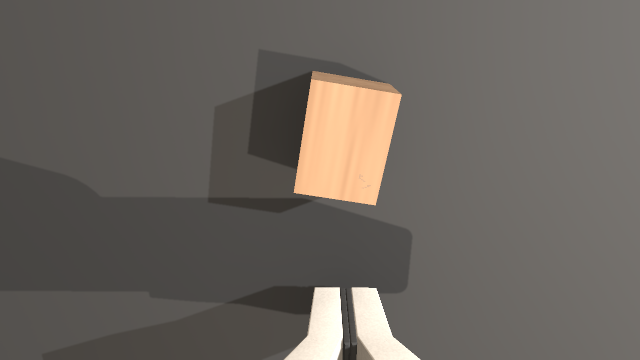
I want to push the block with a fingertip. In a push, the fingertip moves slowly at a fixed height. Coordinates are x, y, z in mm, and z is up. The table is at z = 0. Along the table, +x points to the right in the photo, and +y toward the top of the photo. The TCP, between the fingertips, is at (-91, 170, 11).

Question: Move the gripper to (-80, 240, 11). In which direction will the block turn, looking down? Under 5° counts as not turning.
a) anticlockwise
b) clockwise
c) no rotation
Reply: a

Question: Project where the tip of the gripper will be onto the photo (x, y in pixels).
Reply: (382, 138)

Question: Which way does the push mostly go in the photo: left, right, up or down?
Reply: up

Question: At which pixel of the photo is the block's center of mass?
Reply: (343, 136)

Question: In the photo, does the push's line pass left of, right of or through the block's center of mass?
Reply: Right of it

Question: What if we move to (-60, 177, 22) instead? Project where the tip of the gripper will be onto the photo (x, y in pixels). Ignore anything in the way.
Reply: (431, 318)

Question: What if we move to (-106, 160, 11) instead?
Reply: (305, 334)

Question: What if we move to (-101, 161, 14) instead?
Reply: (317, 339)
